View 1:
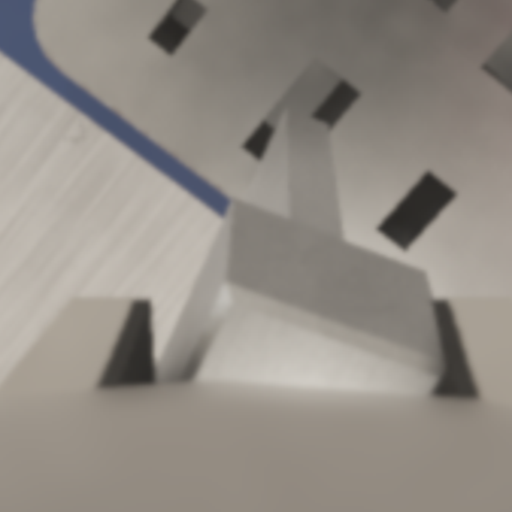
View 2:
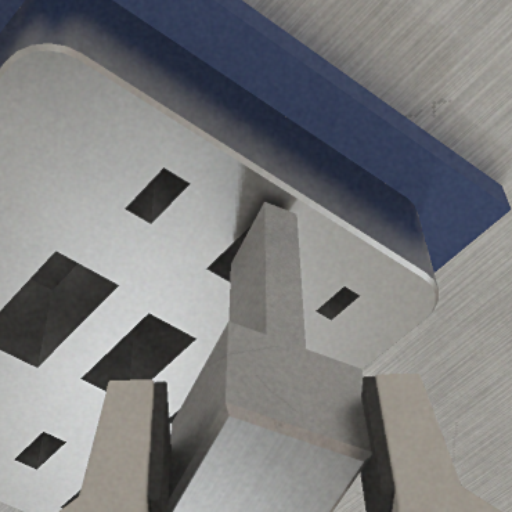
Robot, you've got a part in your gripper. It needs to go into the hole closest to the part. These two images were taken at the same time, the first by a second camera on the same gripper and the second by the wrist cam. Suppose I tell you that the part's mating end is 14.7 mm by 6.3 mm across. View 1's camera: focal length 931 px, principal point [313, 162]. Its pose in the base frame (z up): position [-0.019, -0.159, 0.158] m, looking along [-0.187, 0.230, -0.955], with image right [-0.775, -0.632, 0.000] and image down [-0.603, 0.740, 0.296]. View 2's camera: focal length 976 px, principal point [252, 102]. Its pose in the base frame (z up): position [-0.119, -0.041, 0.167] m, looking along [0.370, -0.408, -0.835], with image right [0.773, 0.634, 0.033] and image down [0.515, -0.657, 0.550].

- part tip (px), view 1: [285, 160]
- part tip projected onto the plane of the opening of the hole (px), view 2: [262, 230]
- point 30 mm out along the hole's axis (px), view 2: [257, 380]
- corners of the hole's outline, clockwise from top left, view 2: [205, 268], [263, 213], [298, 235], [240, 288]
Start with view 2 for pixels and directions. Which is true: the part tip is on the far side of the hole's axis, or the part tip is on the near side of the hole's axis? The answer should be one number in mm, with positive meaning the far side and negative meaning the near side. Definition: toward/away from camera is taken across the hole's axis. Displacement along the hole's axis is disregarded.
-5.1
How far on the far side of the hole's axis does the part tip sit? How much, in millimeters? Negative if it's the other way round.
-5.1
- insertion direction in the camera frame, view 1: [0.00, -0.30, 0.96]
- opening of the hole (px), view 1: [300, 120]
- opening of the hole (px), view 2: [251, 252]
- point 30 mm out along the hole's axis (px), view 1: [296, 190]
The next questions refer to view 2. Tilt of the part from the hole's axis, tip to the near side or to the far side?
far side
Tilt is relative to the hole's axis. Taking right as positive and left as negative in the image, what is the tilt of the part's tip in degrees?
1.8°
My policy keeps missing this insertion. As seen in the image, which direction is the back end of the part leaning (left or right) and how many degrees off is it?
Left, 1.8 degrees
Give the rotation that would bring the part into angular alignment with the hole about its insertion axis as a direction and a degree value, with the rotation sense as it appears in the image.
clockwise 15.0 deg
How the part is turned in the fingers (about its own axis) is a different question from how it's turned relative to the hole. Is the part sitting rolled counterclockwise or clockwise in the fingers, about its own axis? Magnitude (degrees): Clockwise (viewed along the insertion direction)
clockwise, 24.3 deg
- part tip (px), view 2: [263, 239]
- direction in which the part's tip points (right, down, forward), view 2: [0.00, -0.45, 0.89]
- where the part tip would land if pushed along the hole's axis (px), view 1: [286, 156]
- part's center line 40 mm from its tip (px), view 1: [289, 322]
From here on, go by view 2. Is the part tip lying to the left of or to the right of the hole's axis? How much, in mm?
right, 2.3 mm
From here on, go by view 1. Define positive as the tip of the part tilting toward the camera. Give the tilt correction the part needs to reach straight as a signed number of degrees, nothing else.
-6.5
